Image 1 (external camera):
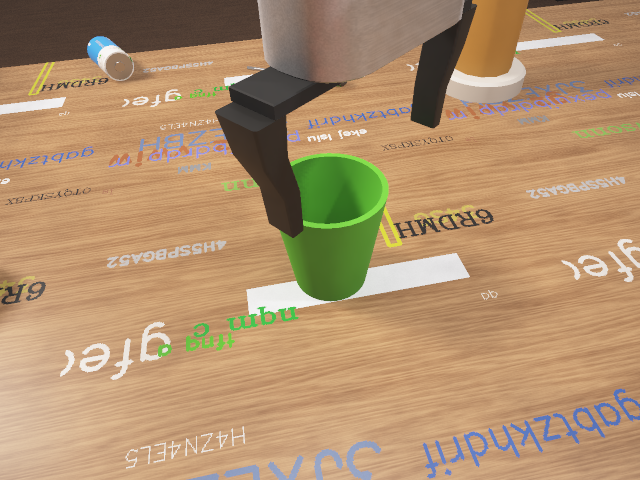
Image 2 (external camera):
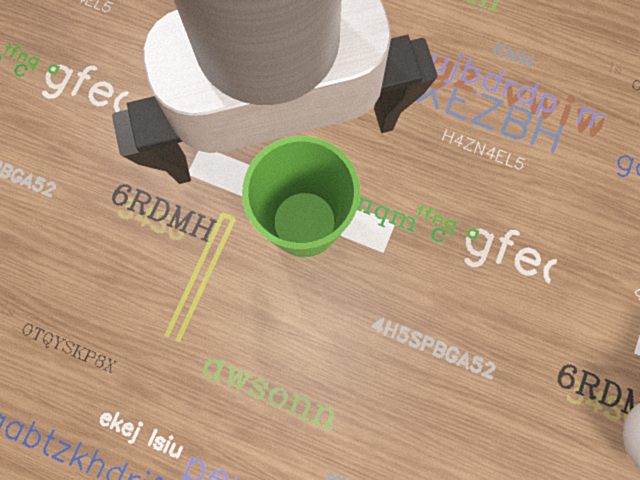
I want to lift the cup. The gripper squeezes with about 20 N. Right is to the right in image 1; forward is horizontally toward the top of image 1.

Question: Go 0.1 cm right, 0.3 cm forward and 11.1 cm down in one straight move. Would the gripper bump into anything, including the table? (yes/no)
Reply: yes
